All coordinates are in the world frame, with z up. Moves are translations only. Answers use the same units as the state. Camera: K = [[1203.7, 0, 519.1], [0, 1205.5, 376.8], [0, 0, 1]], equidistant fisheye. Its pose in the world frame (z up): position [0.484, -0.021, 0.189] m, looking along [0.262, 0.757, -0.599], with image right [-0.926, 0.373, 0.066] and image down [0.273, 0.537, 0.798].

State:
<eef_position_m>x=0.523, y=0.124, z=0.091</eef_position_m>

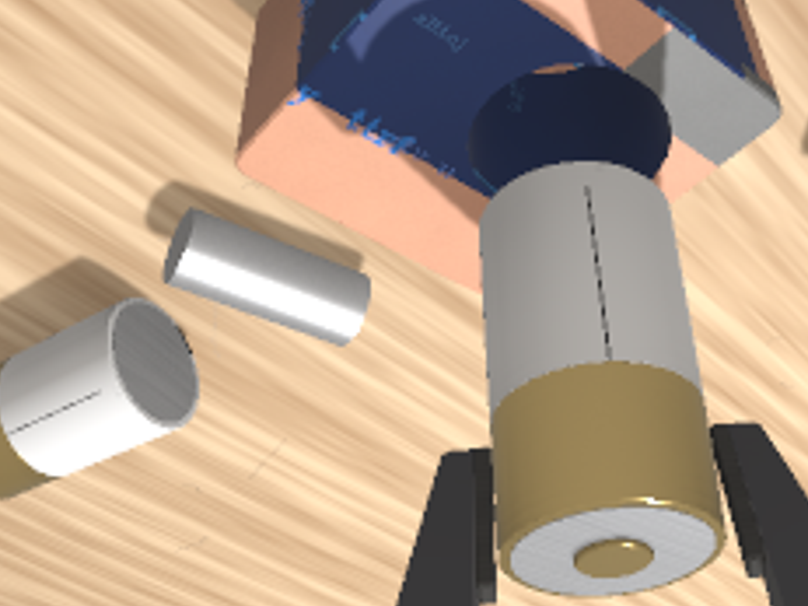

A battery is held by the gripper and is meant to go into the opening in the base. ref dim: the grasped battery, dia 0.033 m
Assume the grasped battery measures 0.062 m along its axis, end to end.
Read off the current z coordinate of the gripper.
0.091

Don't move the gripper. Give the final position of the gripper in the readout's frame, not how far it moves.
x=0.523, y=0.124, z=0.091

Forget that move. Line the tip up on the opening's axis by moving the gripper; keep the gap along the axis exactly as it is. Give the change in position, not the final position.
x=-0.004, y=-0.013, z=0.000
